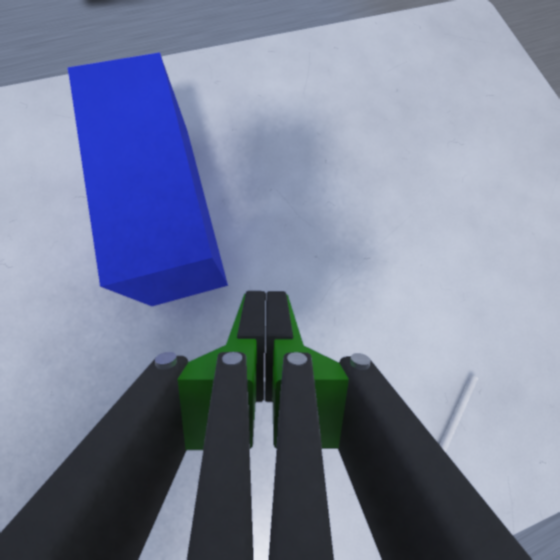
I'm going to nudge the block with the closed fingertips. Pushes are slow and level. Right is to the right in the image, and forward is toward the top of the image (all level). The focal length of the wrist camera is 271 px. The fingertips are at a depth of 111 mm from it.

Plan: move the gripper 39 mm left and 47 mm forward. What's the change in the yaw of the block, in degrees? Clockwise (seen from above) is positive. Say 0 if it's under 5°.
0

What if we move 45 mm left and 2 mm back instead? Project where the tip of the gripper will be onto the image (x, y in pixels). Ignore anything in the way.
[152, 323]

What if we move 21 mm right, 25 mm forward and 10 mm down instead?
[310, 268]

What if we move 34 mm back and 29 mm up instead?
[264, 428]
